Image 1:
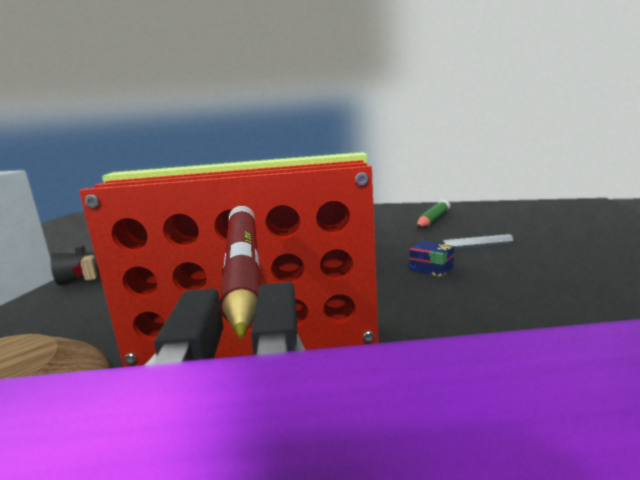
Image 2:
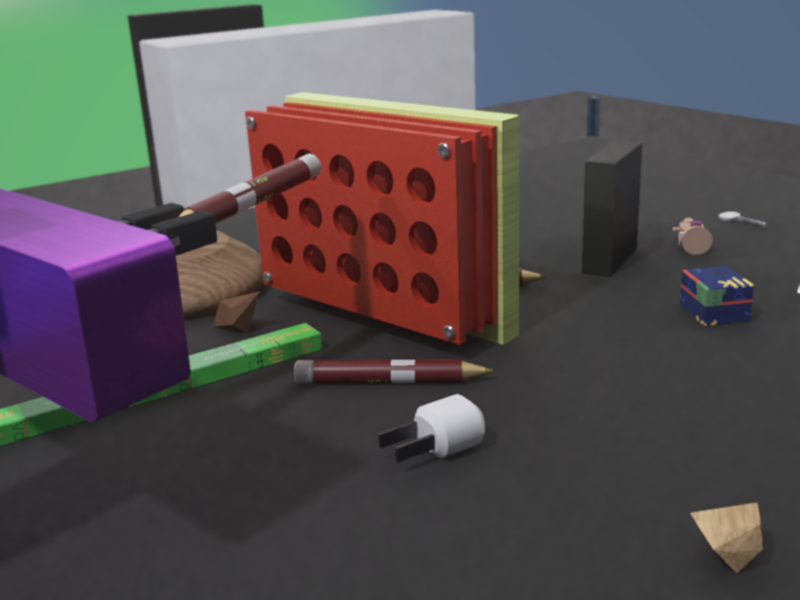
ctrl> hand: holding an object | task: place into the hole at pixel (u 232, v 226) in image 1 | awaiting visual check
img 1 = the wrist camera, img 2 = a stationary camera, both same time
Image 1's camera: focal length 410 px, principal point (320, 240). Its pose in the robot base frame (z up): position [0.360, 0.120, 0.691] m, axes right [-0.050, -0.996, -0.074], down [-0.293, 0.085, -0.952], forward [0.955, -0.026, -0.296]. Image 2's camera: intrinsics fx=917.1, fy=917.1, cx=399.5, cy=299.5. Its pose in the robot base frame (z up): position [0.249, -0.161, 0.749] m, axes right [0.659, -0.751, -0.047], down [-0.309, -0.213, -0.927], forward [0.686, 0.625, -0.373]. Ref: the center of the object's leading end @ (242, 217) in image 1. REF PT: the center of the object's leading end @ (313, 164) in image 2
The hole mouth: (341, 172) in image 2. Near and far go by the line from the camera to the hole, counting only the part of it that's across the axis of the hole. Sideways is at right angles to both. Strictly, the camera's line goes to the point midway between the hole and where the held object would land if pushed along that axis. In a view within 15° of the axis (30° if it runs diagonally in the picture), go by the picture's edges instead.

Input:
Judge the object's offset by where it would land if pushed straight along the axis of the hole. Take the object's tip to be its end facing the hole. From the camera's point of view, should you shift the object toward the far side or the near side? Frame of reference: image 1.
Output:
The far side

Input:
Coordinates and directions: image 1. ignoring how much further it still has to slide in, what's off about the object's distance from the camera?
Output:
it's too close

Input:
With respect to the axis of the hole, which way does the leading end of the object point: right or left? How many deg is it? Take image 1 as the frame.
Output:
8° left

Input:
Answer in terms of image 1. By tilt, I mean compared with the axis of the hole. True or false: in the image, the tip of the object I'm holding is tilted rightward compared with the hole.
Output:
False
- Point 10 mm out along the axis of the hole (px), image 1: (228, 231)
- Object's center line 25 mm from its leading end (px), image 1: (241, 236)
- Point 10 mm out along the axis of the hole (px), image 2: (327, 176)
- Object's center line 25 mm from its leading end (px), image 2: (278, 181)
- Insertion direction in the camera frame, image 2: [0.66, -0.31, 0.69]
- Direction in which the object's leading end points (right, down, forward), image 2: [0.56, -0.39, 0.73]
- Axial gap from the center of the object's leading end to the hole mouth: 27.5 mm
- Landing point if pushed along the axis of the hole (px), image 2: (354, 153)
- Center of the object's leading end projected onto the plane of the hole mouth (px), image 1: (249, 204)
